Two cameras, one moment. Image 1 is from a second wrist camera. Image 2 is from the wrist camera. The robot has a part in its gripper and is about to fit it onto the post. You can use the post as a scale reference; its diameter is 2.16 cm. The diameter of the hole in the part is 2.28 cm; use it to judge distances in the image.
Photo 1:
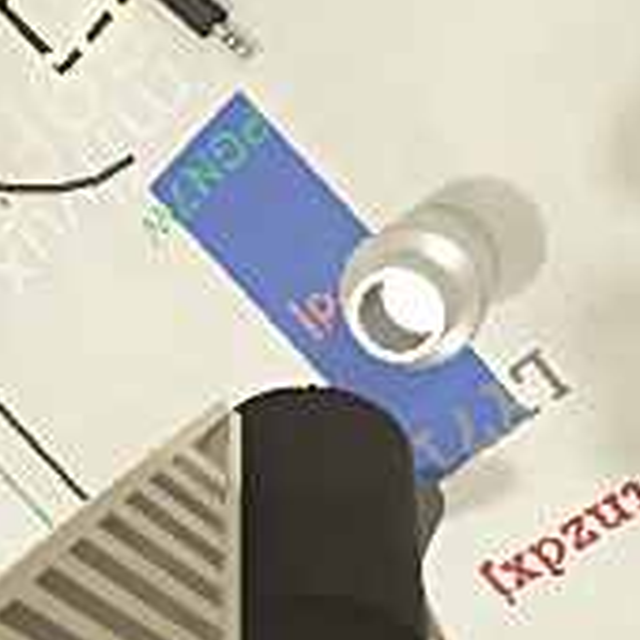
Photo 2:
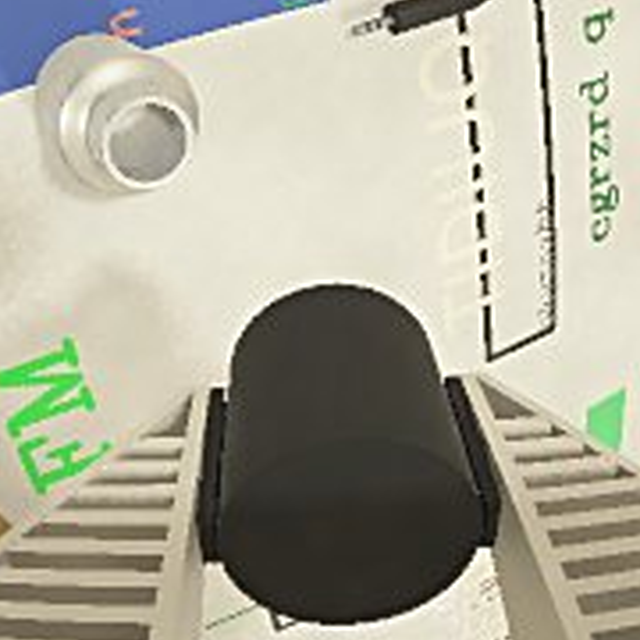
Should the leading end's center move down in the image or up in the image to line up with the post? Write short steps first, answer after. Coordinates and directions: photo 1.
Leading end at (309, 466), post at (396, 315)
Gap along the axis ≈ 88.0 mm
Pushed straight on, it lands at (430, 300)
Its miss has a component of 16.7 px up in the image
Scale that way ≈ 4.43 px/mm
Offset = 16.7 / 4.43 = 3.8 mm
Final answer: down

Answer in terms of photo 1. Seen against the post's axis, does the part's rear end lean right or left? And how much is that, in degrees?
13° right

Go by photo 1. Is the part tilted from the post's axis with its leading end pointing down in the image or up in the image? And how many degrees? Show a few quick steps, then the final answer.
Leading end at (309, 466)
20 mm back along its center line: (304, 593)
If it were straight, that would be at (253, 545)
The difference has a component of 52.1 px down in the image
At about 8.07 px/mm, that's 52.1 / 8.07 = 6.5 mm
Its rear end leans asin(6.5 / 20) = 19° that way, so its leading end points up in the image
Final answer: 19° up
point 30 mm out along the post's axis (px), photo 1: (363, 355)
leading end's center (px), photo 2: (332, 373)
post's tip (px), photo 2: (148, 143)
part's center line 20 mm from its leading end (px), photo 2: (343, 475)
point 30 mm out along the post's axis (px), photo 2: (191, 182)
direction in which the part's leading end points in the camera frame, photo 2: [0.01, -0.41, 0.91]
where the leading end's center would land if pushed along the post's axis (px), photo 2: (148, 180)

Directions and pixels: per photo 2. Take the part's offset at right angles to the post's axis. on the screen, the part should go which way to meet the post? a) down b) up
b

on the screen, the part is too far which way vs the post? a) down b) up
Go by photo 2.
a

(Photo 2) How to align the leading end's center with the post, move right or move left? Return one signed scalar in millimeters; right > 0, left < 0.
0.4
